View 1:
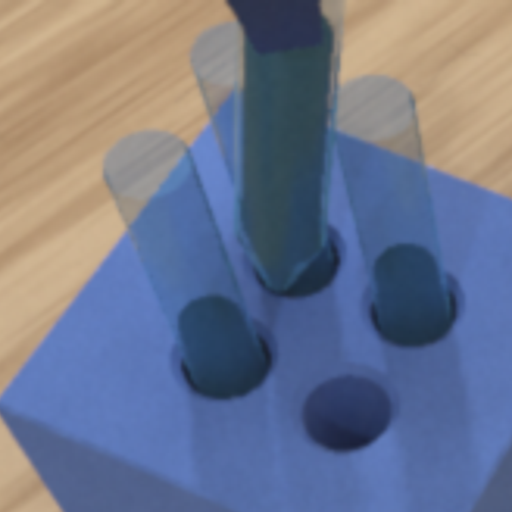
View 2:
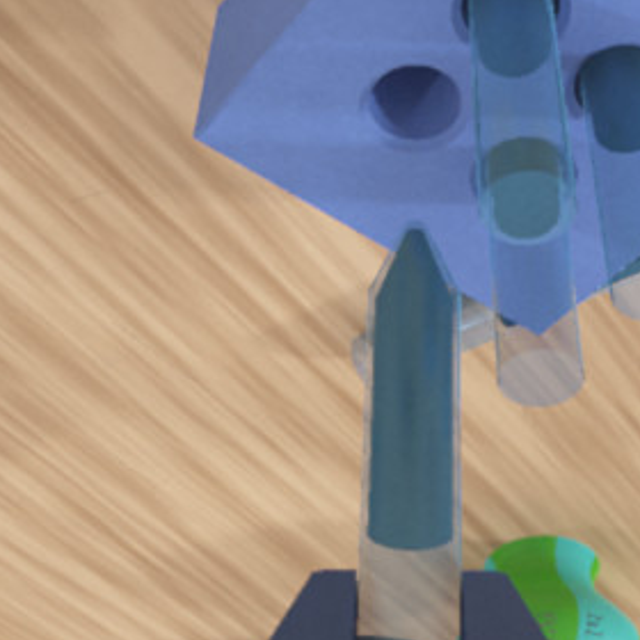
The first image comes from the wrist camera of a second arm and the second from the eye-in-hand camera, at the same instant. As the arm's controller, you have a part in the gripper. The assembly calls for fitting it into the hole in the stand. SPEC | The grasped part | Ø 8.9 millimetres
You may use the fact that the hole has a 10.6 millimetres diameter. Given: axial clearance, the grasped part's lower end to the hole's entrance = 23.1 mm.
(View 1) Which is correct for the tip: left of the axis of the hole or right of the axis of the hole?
Left
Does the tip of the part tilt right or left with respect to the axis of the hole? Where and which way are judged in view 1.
Left
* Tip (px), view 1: (277, 283)
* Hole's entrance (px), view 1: (345, 407)
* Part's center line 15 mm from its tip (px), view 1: (282, 177)
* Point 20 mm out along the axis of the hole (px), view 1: (312, 297)
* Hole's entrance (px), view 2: (415, 109)
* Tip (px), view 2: (414, 226)
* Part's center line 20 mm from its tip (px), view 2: (412, 407)
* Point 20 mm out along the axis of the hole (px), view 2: (414, 228)
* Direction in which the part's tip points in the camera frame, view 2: [0.02, -0.85, 0.53]
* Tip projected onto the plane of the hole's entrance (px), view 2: (415, 87)
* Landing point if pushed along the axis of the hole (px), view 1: (319, 412)
